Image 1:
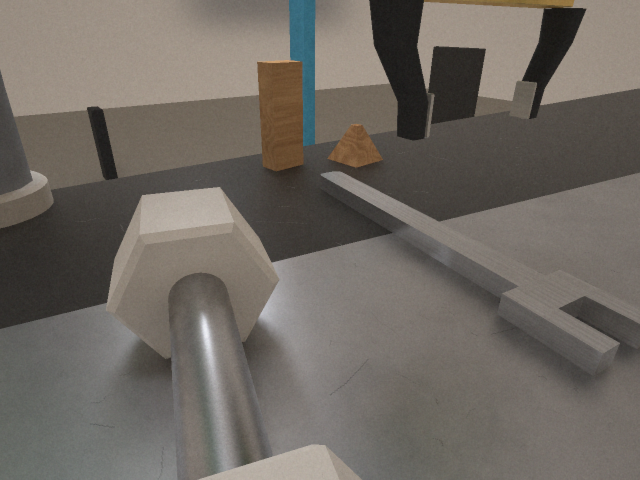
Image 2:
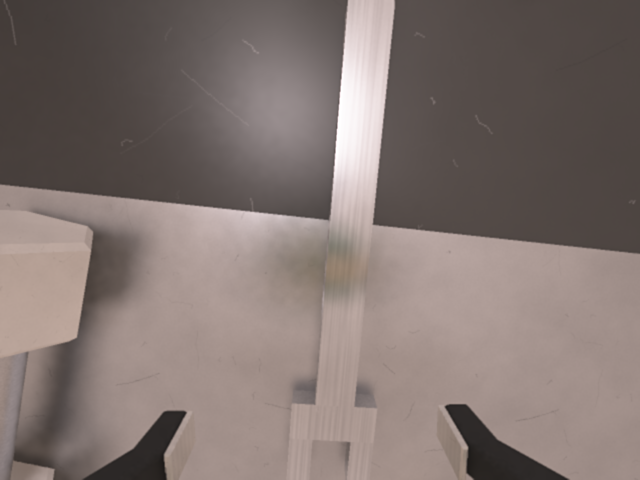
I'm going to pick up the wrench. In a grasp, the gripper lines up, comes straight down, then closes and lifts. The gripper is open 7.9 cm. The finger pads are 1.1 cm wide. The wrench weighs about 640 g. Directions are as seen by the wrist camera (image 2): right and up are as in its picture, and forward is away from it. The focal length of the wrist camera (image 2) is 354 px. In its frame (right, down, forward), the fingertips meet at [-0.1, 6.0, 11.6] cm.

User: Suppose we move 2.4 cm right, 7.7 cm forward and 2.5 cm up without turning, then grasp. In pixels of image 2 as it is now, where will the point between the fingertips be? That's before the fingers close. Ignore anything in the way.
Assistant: [363, 303]

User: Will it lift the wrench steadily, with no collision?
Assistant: Yes

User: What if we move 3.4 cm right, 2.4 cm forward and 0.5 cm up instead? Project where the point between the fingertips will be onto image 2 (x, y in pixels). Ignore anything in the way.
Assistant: [404, 378]

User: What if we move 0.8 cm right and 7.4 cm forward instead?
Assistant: [332, 351]

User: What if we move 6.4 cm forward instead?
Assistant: [317, 357]
